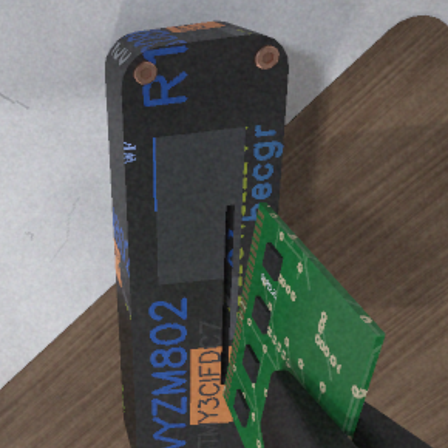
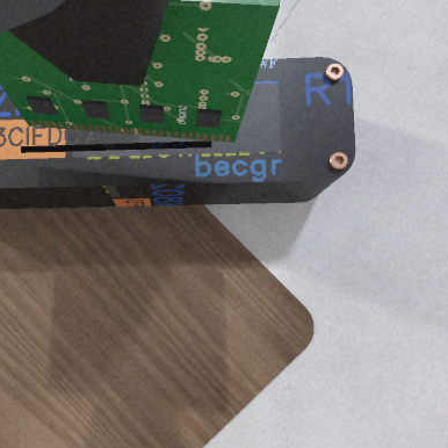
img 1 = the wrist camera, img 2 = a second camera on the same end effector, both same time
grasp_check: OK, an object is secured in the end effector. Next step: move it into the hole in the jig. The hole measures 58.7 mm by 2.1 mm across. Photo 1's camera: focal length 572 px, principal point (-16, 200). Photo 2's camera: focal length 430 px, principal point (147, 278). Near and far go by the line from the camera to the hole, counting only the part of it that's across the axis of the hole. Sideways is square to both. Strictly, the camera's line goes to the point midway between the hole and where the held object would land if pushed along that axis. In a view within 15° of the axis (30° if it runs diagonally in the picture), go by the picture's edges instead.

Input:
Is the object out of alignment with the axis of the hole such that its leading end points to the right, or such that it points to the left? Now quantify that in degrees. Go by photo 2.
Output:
left, 1 degree

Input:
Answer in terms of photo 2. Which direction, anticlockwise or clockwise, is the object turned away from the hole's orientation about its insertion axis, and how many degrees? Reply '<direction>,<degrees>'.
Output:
clockwise,7

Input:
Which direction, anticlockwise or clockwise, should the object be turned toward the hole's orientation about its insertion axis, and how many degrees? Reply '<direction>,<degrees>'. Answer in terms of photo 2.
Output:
anticlockwise,7

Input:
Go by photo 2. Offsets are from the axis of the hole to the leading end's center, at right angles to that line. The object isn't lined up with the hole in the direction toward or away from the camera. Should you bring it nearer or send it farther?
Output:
Farther

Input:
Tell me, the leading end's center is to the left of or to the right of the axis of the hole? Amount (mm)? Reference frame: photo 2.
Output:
right, 5.5 mm

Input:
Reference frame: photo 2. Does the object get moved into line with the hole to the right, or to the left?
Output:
left
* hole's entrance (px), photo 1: (226, 301)
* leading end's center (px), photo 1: (242, 306)
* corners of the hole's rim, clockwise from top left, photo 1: (226, 206), (234, 206), (227, 382), (220, 383)
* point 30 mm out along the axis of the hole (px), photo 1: (272, 375)
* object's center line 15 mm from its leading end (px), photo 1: (264, 343)
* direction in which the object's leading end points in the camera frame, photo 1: [0.08, -0.41, 0.91]
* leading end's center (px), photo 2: (130, 131)
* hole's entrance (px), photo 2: (115, 146)
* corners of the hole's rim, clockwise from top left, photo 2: (22, 146), (210, 140), (210, 147), (22, 153)
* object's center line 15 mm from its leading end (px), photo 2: (124, 103)
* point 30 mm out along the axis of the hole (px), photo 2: (98, 98)
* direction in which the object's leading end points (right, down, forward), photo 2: [0.06, 0.12, 0.99]
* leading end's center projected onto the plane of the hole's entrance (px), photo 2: (133, 146)
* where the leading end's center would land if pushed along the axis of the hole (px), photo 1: (227, 283)

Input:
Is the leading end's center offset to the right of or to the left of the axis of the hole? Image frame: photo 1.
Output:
right

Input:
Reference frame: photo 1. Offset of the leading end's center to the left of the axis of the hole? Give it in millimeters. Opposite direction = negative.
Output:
-2.7
